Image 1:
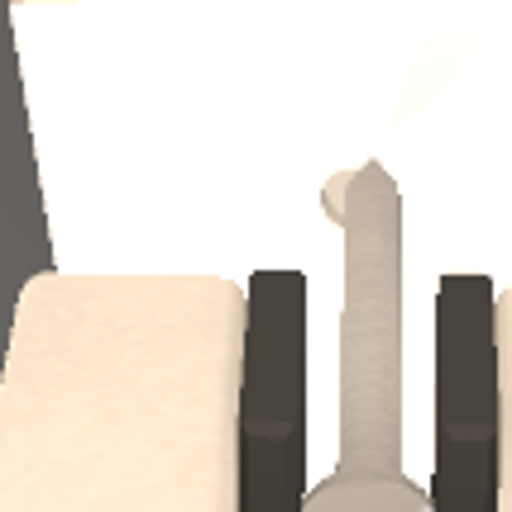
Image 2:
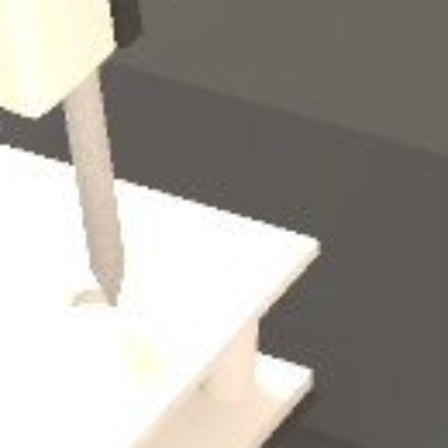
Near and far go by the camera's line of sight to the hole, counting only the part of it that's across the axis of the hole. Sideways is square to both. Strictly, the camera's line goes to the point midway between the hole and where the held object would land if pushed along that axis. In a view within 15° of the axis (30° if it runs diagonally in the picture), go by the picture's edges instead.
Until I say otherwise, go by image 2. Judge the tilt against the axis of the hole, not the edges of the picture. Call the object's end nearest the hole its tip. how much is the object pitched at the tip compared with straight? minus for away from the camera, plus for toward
-8°
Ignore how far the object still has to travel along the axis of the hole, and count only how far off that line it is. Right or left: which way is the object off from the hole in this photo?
It's off to the right.
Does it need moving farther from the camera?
Yes.
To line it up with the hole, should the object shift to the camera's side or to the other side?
the other side
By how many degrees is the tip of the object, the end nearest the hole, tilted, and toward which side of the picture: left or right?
7° to the right
